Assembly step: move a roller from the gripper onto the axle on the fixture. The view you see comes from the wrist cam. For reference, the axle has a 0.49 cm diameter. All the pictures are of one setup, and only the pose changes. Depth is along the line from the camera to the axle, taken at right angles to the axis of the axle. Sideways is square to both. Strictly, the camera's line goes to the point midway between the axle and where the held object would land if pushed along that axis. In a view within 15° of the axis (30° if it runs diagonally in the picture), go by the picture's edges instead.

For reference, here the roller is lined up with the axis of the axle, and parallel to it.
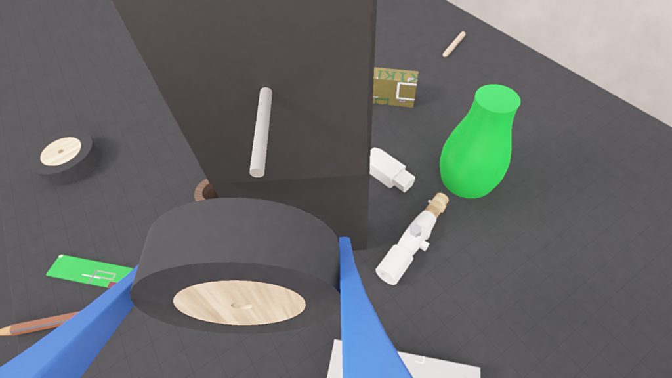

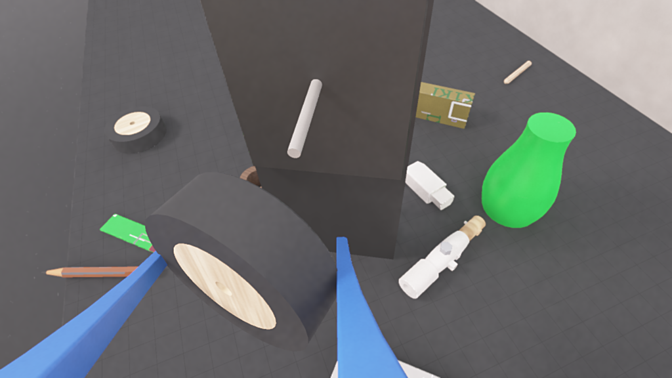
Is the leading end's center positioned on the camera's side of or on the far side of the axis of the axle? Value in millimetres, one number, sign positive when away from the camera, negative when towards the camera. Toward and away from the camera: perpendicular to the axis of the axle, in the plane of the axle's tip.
-1

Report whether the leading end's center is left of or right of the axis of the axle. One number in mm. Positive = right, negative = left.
0

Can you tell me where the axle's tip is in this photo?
(293, 153)

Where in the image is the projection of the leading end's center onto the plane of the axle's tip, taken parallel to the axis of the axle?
(293, 150)

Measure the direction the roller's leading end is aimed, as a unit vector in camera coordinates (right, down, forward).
[0.49, -0.63, 0.61]

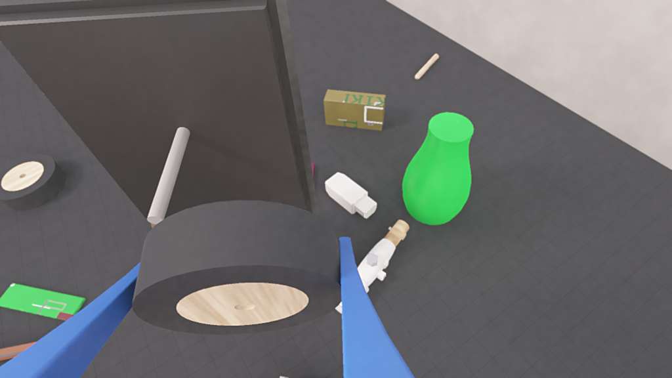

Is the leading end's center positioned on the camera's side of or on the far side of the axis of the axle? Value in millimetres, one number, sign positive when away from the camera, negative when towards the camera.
-18

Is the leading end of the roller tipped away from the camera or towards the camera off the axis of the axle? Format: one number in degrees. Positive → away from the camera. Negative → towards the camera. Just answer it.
-1

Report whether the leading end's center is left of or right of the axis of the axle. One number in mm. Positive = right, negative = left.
28

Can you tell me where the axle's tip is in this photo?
(155, 220)

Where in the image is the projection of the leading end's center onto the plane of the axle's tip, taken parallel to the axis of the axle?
(251, 206)

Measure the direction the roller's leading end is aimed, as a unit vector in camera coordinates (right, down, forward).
[-0.13, -0.81, 0.57]

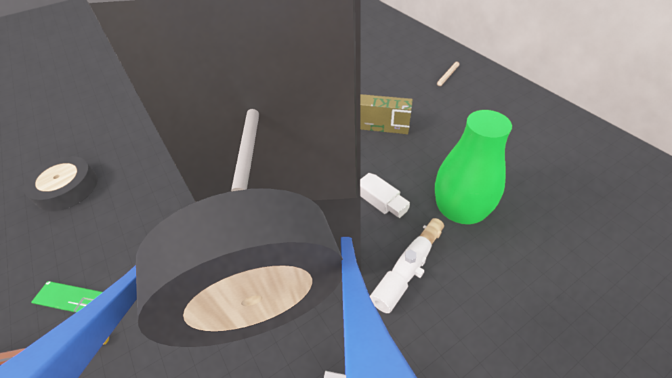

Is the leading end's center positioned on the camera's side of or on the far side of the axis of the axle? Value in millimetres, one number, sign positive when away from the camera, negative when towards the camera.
-2

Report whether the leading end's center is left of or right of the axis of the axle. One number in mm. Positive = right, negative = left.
3

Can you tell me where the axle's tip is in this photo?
(238, 192)

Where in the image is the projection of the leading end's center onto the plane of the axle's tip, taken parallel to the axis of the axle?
(248, 190)

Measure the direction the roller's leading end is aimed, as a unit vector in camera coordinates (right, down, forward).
[-0.36, -0.74, 0.58]

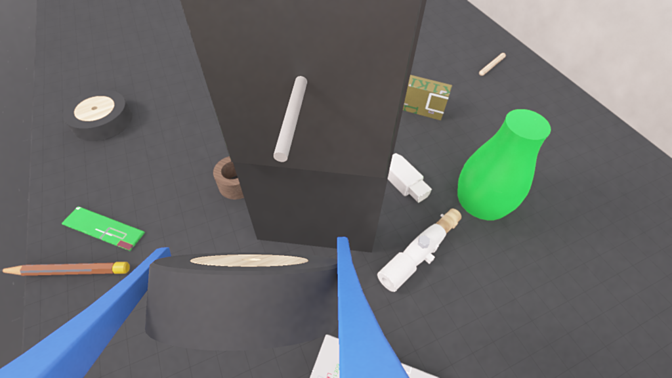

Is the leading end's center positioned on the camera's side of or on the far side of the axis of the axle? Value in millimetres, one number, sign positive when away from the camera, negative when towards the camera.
4

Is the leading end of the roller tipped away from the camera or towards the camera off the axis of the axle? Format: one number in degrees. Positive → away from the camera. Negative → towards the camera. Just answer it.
-29

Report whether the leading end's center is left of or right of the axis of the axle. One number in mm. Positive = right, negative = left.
0

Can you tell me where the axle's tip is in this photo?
(280, 157)

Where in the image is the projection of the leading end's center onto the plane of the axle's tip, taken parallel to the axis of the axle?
(278, 163)

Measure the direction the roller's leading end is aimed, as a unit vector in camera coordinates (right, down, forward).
[0.02, -0.99, 0.10]

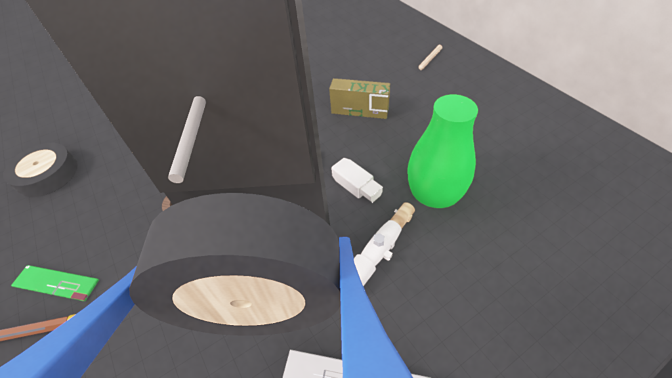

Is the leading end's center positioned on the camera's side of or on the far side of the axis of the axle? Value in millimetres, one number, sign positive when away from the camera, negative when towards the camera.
-12

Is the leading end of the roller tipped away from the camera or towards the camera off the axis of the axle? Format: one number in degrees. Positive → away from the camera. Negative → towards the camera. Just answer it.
0

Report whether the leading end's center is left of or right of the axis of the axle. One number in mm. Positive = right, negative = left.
26

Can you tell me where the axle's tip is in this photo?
(175, 178)

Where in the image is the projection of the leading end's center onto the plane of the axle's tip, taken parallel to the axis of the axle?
(257, 172)

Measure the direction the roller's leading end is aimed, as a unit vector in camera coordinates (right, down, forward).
[-0.04, -0.78, 0.63]

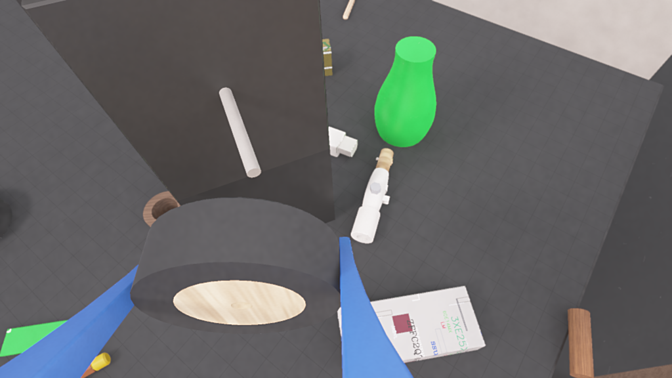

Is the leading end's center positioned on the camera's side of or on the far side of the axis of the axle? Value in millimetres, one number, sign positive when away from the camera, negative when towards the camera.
-3

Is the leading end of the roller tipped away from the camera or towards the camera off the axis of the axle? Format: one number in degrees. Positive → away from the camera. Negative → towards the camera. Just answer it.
4

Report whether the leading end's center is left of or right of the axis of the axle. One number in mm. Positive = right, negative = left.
-9

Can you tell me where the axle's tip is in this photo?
(254, 172)

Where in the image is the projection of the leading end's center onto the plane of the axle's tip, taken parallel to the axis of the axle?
(226, 175)

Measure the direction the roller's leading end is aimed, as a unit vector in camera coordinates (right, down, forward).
[-0.05, -0.80, 0.60]

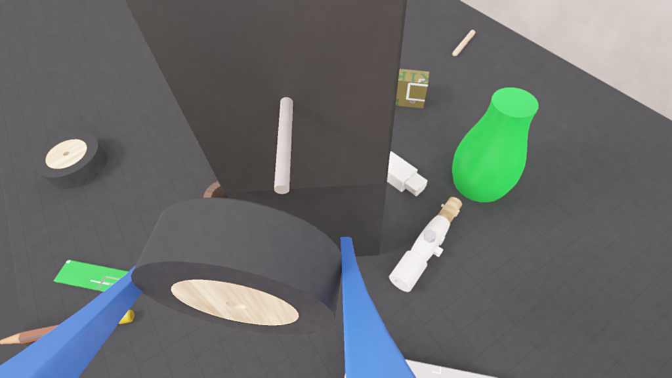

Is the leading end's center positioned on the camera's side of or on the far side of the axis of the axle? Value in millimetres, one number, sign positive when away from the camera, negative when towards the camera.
2

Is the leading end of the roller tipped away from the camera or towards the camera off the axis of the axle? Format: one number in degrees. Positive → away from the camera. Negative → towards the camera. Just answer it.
-2

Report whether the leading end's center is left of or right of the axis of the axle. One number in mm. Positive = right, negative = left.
-7

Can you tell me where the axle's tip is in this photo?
(281, 189)

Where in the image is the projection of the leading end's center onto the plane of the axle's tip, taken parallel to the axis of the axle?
(259, 190)

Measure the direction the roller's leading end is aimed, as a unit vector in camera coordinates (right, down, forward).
[0.14, -0.80, 0.58]
